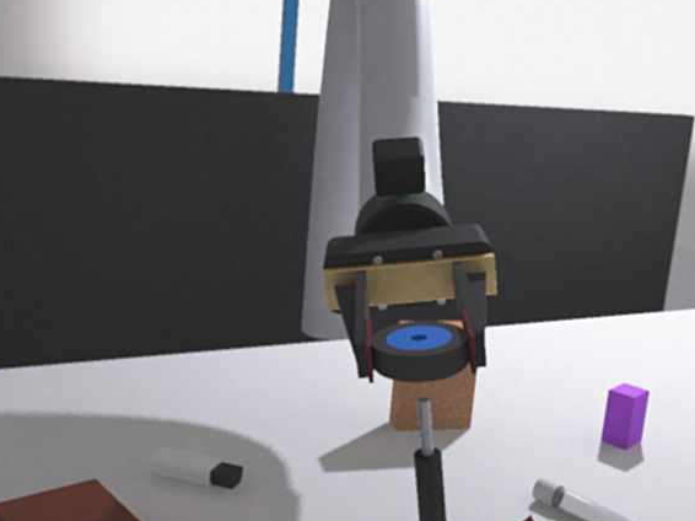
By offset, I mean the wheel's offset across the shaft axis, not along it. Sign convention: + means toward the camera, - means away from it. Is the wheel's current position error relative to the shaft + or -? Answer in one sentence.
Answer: The error is +.
